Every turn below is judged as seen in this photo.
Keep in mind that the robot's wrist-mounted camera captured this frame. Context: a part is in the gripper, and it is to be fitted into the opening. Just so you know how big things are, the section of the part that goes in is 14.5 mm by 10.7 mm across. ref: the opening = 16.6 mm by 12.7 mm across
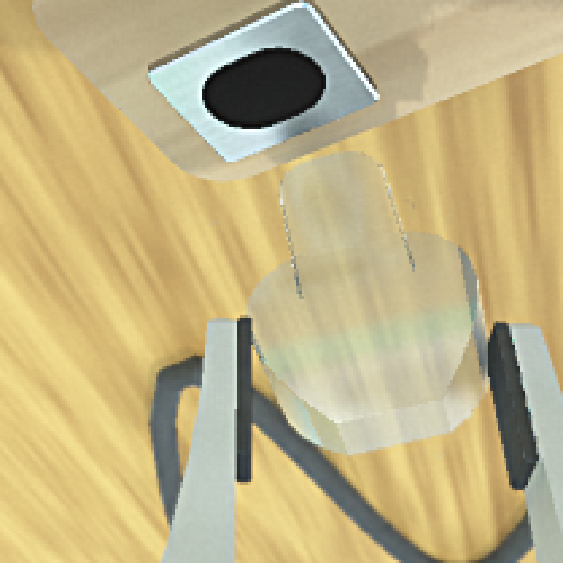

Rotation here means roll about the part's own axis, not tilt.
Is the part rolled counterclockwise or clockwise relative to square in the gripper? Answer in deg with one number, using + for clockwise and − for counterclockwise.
-15
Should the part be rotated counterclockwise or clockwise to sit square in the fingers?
clockwise
